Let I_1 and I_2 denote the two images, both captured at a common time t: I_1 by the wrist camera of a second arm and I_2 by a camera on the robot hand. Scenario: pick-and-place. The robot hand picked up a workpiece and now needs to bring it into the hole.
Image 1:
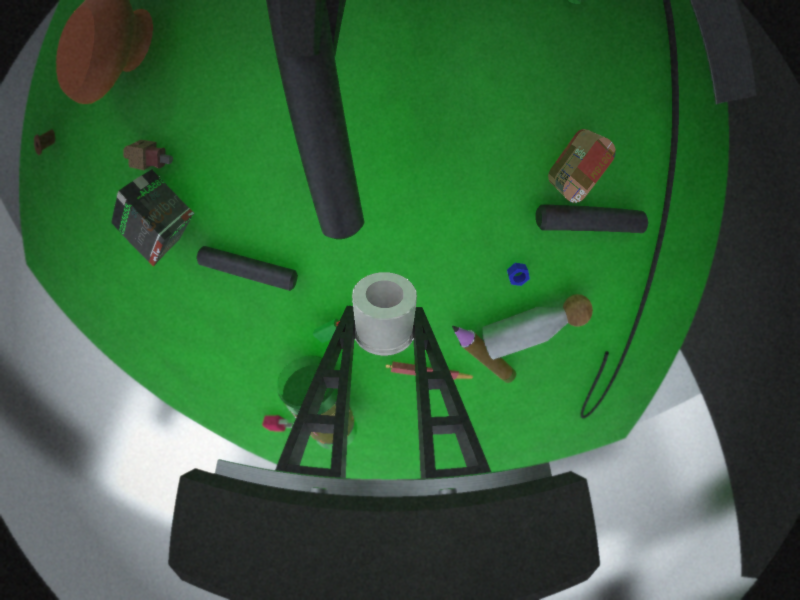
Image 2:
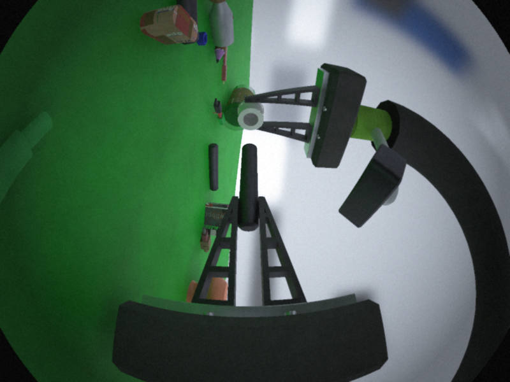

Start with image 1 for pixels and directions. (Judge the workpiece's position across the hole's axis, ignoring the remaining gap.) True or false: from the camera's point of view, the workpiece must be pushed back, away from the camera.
False
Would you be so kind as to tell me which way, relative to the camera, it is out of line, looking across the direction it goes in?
Away from the camera
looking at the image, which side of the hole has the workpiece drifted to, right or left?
left
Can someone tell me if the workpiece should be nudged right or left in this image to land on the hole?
It should be nudged right.
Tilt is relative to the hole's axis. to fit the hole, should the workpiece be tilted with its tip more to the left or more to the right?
left
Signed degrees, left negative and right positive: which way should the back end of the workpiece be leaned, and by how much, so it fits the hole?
+8°
